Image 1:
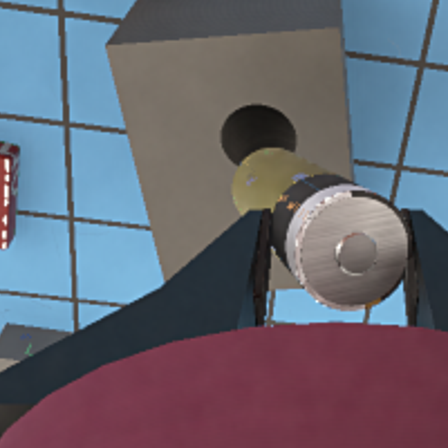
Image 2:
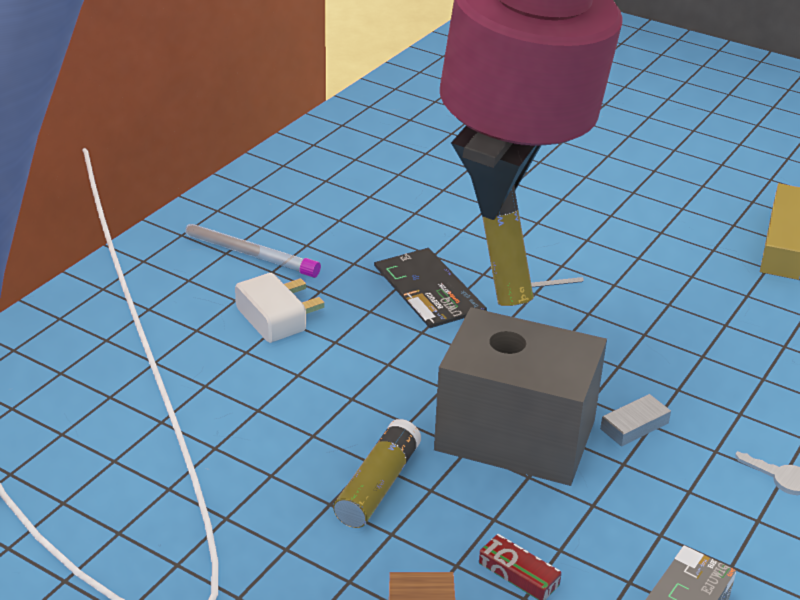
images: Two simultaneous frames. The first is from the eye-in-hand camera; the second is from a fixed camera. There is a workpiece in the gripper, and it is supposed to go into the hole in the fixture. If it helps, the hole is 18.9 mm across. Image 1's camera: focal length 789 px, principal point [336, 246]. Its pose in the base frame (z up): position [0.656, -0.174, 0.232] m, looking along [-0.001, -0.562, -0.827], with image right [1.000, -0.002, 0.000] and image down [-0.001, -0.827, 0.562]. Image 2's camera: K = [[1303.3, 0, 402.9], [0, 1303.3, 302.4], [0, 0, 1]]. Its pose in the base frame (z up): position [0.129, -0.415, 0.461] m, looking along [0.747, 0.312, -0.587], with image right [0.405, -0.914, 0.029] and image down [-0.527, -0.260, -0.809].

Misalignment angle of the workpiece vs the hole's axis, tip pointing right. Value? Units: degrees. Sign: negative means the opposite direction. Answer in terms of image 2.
15
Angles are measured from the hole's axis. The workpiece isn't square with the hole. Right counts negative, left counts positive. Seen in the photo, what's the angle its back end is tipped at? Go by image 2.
15°
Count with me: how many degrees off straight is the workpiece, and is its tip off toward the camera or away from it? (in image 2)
21 degrees, toward the camera.
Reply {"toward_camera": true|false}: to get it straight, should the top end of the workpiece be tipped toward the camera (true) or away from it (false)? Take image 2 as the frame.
{"toward_camera": true}
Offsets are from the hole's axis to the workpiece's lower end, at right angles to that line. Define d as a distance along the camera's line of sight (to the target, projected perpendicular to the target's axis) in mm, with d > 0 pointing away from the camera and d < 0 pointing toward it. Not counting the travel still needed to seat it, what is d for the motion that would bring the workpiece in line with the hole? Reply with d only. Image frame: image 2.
-4.5
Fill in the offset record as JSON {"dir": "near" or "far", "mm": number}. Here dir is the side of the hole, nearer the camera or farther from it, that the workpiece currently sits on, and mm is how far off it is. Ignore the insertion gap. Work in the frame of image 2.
{"dir": "far", "mm": 4.5}
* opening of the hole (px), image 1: [258, 139]
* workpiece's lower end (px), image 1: [272, 188]
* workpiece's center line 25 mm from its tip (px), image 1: [296, 206]
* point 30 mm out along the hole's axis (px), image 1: [247, 202]
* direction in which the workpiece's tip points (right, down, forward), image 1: [-0.26, -0.21, 0.94]
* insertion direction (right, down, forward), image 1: [0.00, -0.56, 0.83]
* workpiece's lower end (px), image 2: [515, 301]
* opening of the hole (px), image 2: [507, 342]
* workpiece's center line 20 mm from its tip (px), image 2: [509, 263]
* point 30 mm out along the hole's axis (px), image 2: [512, 294]
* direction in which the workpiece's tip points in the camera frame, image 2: [0.19, 0.96, 0.22]
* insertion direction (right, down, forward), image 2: [-0.03, 0.81, 0.59]
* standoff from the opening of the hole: 22.9 mm
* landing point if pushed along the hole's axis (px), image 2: [512, 337]
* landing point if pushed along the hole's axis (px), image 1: [278, 142]
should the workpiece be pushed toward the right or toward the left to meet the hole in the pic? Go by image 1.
toward the left
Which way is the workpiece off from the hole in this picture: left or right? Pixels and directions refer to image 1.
right
